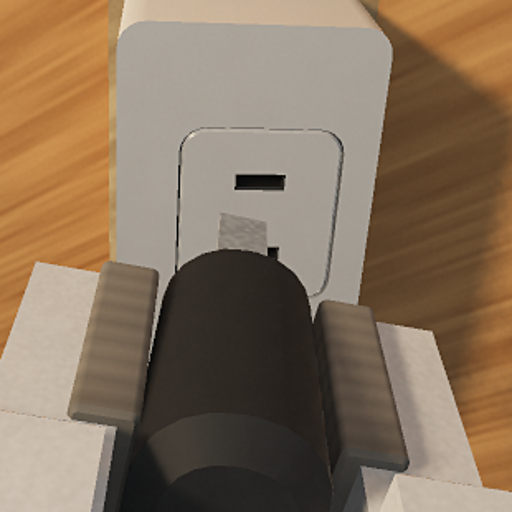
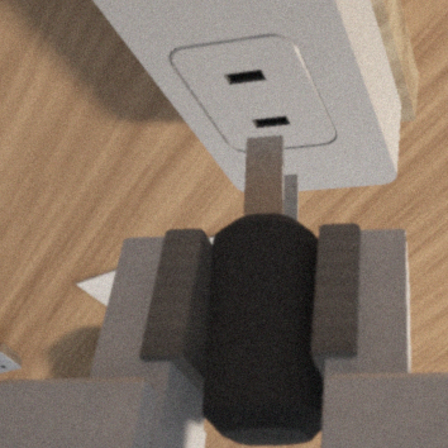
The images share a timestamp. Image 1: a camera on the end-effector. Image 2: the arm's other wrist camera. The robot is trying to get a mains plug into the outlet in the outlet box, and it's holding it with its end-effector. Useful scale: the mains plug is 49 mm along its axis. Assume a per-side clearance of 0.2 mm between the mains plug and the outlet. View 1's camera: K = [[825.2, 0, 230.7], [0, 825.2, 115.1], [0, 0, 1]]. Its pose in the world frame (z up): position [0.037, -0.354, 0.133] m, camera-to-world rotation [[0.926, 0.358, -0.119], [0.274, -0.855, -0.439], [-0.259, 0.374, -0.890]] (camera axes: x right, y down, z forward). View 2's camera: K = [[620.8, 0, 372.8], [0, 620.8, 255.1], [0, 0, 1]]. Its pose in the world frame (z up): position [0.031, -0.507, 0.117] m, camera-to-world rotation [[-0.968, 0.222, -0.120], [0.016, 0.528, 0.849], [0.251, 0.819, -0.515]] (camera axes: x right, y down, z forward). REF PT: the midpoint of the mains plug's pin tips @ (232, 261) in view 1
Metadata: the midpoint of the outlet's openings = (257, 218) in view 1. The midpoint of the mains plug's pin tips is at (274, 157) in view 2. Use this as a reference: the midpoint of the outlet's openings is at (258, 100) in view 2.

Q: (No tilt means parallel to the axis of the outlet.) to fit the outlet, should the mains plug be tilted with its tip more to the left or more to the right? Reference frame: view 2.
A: right
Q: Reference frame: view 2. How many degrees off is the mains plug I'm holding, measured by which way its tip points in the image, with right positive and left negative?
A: -7.3°
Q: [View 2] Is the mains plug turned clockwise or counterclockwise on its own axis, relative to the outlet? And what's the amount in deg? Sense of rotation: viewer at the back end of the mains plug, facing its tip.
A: clockwise, 9.1 degrees
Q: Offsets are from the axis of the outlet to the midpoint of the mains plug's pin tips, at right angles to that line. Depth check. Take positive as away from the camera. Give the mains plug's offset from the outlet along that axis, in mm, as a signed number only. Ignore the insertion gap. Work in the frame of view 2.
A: -1.4
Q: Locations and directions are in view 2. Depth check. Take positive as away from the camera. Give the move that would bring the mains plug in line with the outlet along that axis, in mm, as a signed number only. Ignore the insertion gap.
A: +1.4
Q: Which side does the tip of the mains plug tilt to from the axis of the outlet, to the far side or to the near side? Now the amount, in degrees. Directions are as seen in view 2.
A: near side, 1.5 degrees
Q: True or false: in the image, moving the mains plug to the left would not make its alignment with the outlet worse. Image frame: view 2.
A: True
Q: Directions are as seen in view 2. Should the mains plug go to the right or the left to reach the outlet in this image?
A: The left
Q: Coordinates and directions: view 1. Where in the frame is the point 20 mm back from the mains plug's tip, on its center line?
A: (228, 346)
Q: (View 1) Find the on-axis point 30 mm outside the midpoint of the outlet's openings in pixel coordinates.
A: (281, 348)
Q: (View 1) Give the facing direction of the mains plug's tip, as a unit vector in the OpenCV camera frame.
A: [0.03, -0.32, 0.95]
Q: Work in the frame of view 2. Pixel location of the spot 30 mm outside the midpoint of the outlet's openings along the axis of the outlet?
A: (231, 236)
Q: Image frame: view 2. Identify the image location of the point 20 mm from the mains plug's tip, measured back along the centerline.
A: (272, 258)
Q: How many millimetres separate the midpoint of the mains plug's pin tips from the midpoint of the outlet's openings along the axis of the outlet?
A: 13.2 mm
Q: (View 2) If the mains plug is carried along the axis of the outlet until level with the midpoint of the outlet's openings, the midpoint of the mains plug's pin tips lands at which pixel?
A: (283, 101)
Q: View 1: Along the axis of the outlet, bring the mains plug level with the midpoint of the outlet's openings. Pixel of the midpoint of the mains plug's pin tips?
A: (226, 212)
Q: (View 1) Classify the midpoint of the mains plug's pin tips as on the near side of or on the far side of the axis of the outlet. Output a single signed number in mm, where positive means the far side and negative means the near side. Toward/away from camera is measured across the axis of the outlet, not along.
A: -2.0
